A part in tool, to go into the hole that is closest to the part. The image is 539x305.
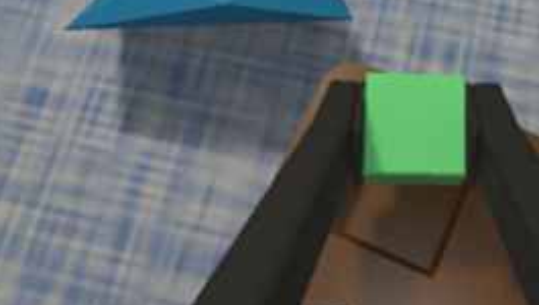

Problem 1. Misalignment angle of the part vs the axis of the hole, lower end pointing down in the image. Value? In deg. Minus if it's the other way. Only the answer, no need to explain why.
-6

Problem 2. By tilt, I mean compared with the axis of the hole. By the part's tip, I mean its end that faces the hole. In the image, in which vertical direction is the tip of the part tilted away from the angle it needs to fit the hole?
Up
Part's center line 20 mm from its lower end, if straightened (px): (413, 113)
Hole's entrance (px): (397, 189)
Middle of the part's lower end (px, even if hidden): (412, 137)

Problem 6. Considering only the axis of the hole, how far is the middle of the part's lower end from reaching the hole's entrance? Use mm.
Hard to tell when looking along the axis: probably 4 to 24 mm. A side view would help.

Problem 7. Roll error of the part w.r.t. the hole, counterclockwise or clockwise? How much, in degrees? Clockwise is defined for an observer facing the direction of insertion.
Counterclockwise, 22 degrees

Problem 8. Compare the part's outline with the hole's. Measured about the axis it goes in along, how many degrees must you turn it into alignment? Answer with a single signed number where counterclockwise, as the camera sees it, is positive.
-22 degrees
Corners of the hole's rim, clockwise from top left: (368, 115), (473, 159), (428, 268), (319, 219)

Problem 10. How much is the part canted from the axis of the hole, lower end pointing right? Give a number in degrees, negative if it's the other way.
-1
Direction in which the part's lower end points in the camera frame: [-0.01, 0.28, 0.96]
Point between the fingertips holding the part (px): (414, 108)
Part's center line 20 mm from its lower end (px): (415, 123)

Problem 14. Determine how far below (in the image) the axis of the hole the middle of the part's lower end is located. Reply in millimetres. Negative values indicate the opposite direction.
-10.4

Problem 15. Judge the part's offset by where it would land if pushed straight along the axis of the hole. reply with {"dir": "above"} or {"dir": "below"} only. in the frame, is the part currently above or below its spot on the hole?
{"dir": "above"}
